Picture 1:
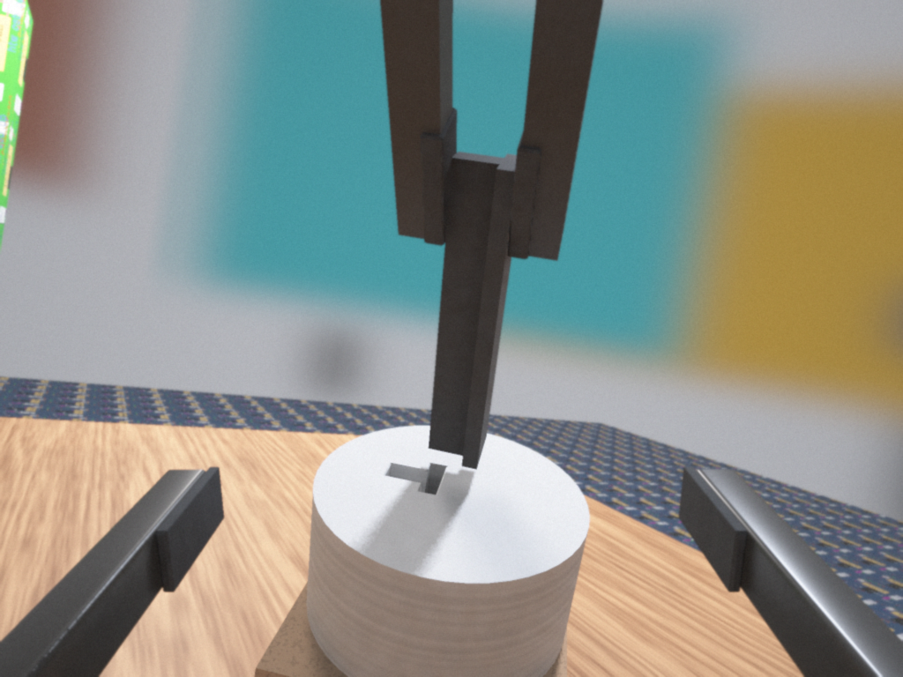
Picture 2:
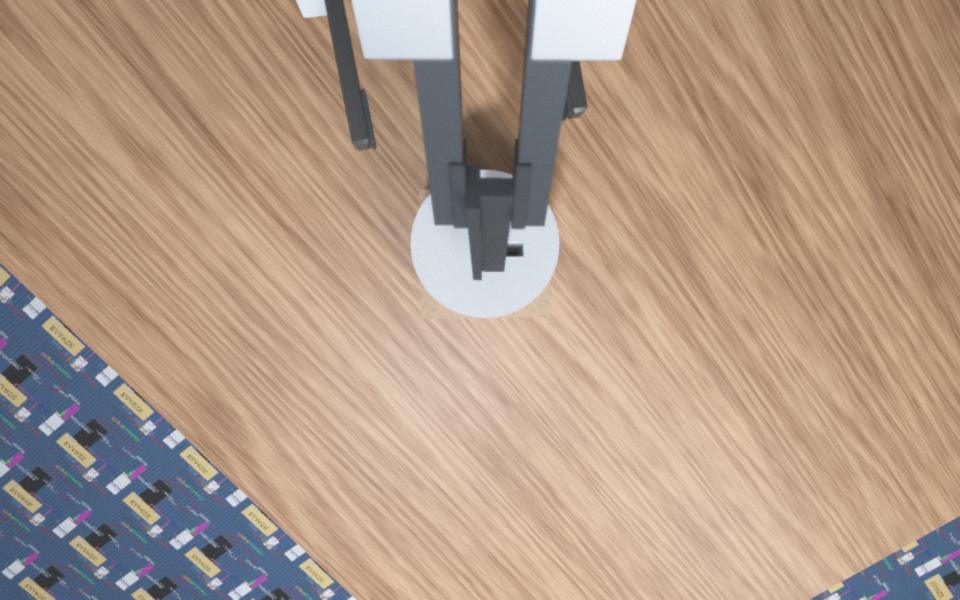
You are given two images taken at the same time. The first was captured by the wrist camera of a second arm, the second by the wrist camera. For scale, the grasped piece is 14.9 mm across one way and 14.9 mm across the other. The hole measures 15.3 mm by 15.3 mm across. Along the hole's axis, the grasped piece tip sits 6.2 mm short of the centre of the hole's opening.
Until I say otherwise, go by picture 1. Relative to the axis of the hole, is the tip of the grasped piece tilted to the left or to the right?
right
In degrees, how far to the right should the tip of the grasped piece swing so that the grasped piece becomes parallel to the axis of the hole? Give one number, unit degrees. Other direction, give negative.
-2
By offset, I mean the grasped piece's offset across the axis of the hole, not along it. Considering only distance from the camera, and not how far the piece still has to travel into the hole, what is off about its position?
It is too far from the camera
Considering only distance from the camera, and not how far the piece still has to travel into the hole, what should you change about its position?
Move it closer to the camera
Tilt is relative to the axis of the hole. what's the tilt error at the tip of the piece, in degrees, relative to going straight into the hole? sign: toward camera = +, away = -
-11°
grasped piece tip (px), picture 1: [456, 447]
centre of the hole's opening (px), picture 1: [414, 474]
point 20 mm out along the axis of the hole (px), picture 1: [422, 409]
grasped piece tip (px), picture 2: [488, 265]
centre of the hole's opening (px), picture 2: [507, 249]
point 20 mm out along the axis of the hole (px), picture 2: [509, 243]
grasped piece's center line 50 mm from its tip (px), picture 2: [489, 225]
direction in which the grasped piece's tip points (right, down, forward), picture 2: [0.01, 0.23, 0.97]
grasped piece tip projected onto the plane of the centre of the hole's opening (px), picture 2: [488, 266]
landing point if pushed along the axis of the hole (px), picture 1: [453, 466]
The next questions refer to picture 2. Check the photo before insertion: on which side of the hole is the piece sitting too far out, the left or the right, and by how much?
The left, 9.5 mm
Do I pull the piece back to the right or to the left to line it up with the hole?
right
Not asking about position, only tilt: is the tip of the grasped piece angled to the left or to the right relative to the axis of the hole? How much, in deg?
0°
